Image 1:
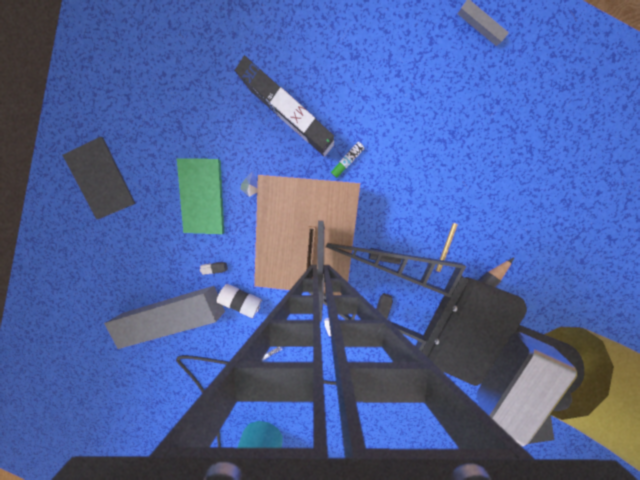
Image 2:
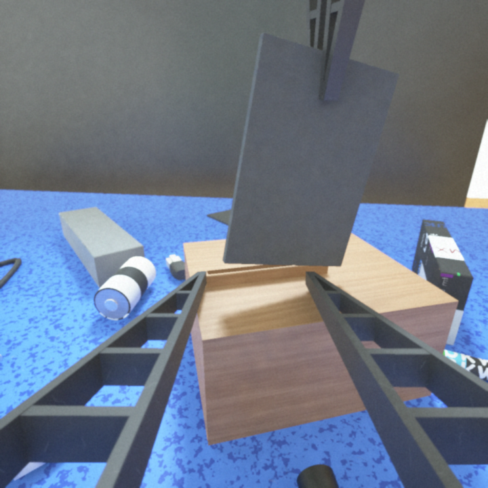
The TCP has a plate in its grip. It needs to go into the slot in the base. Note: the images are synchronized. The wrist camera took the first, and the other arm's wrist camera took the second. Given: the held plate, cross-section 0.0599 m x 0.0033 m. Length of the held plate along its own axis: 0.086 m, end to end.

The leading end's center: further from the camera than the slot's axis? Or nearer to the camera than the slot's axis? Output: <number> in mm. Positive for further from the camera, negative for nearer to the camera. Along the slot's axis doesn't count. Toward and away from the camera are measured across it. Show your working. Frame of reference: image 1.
Image 1: leading end at (322, 258), slot at (309, 258)
Image 2: leading end at (285, 263), slot at (267, 266)
Let g be the gap along the axis, d the offset away from image 1's camera, and s the offset to the right in image 1
s ≈ 12.6 mm
In image 1 it looks -4.8 mm out along the axis: 0.28 g + 0.96 d - 0.09 s = -4.8
In image 2 it looks 1.4 mm out along the axis: 0.9 g - 0.08 d - 0.43 s = 1.4
Solving: g = 7.1 mm, d = -5.9 mm
So: -5.9
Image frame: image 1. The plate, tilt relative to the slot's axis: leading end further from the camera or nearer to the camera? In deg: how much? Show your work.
Leading end at (322, 258)
50 mm back along its center line: (321, 264)
If it were straight, that would be at (320, 275)
The difference has a component of 11.1 px nearer to the camera
At about 1.28 px/mm, that's 11.1 / 1.28 = 8.7 mm
Its back end leans asin(8.7 / 50) = 10° that way, so its leading end points further from the camera
So: further, 10°
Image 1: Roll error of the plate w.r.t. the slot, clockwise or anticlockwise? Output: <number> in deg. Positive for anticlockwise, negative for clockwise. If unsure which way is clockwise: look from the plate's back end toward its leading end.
5
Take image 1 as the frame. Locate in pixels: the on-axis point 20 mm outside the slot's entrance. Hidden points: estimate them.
(307, 264)
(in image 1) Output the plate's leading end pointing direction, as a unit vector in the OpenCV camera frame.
[0.06, -0.04, 1.00]
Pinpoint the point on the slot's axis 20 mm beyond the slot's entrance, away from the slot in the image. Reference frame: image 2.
(268, 228)
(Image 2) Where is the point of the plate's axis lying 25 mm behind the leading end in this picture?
(297, 211)
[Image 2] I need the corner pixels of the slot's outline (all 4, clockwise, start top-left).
(206, 270), (321, 258), (325, 261), (208, 274)
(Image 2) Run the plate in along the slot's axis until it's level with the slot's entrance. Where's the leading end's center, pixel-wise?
(284, 277)
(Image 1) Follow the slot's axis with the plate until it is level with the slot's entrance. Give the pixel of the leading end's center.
(322, 256)
